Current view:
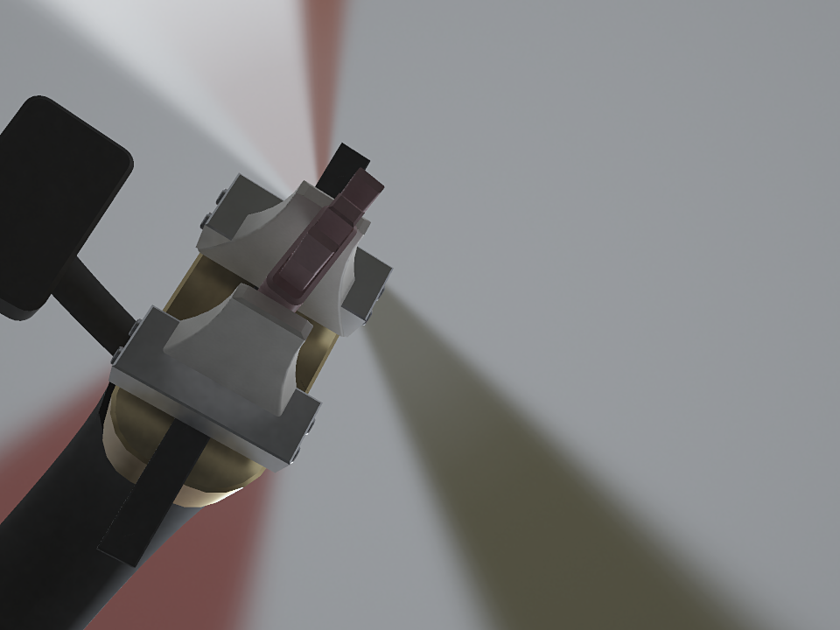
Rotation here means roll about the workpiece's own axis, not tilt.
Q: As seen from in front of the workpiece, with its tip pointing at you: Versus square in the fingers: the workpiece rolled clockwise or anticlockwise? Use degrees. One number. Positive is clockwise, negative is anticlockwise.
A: 7
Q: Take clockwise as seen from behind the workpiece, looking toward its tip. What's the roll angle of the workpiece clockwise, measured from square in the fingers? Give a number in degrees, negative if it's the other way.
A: -7
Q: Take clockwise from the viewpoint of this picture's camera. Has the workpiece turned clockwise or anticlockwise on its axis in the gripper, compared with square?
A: Clockwise
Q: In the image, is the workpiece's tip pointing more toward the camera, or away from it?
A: Toward
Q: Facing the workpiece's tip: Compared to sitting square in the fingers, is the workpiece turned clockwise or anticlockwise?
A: Clockwise
